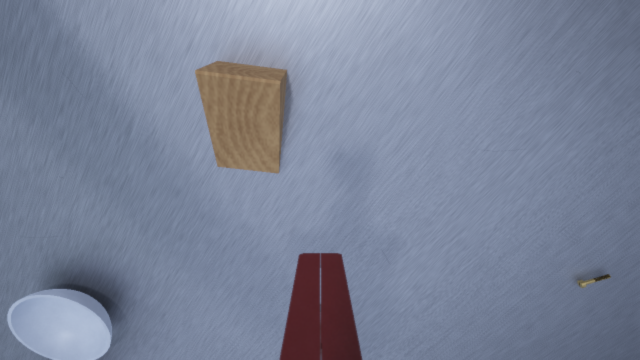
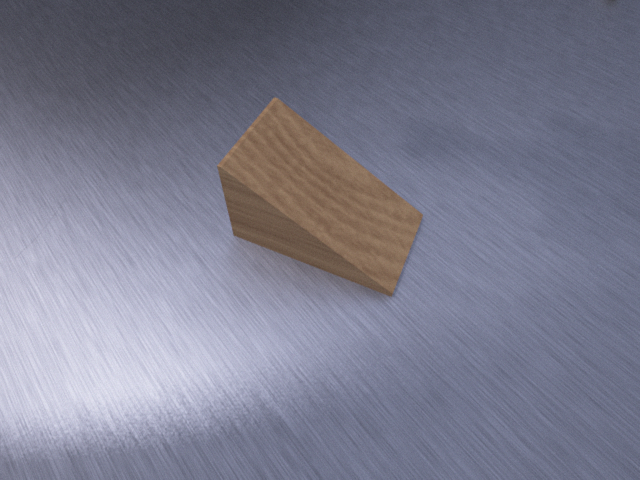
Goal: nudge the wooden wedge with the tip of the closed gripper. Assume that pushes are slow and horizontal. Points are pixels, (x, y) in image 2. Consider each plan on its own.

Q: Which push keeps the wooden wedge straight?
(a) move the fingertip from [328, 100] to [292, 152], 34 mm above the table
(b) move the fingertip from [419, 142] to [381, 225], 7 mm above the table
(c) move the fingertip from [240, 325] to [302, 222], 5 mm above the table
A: (c)

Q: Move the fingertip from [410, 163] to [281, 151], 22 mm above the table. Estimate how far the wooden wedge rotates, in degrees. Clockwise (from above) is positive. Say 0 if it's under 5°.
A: -12

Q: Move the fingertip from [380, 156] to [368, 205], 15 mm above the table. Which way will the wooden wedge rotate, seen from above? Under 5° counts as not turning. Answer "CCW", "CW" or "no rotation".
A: CW
